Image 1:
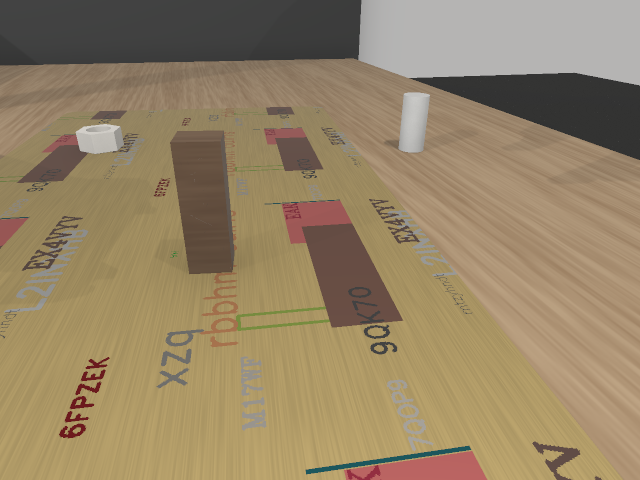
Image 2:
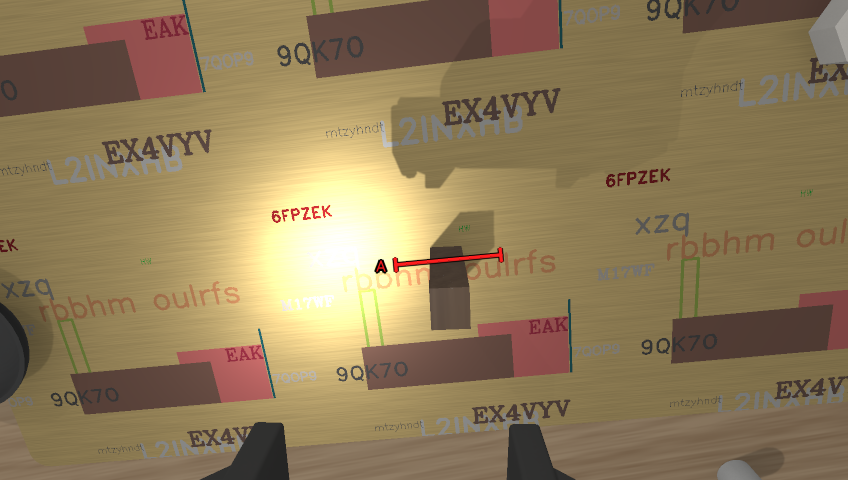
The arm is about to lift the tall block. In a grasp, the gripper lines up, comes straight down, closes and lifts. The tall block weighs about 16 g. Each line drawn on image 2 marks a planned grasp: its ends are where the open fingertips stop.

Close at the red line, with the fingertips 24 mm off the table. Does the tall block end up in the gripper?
Yes.
